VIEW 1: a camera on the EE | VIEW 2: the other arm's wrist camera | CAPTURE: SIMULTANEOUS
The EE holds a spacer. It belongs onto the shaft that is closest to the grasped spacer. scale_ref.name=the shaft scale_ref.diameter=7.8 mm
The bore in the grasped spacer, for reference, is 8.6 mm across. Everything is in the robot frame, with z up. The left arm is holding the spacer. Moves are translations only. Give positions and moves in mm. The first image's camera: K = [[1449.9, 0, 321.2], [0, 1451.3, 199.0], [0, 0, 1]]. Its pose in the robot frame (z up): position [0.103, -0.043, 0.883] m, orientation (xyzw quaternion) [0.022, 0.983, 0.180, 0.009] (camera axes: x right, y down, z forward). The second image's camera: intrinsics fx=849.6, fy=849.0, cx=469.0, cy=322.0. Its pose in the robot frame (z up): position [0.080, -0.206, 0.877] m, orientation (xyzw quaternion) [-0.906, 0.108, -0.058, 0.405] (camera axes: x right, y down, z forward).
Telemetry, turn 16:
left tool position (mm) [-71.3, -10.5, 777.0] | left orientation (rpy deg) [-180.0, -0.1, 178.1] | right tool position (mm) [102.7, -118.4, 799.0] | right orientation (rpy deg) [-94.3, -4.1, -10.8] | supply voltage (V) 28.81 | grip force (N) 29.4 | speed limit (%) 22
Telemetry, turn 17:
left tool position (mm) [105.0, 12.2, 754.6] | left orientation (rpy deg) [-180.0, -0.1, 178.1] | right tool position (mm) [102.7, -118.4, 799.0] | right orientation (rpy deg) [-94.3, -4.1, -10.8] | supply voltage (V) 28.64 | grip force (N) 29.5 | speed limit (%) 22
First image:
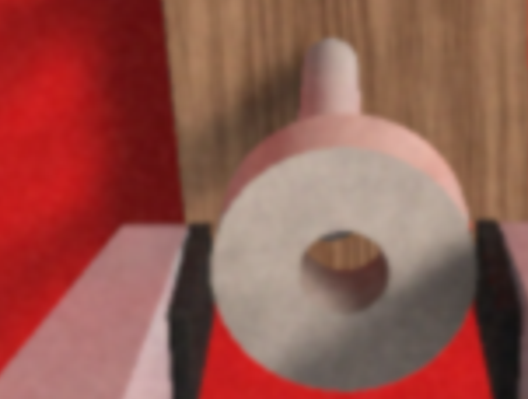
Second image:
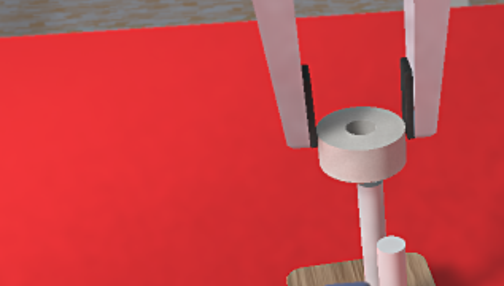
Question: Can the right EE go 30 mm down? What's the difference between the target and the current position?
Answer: [0.0, 0.0, -30.0]
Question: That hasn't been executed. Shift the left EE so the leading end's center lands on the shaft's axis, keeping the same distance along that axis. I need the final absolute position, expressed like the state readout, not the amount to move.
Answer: [106.5, 12.3, 754.6]
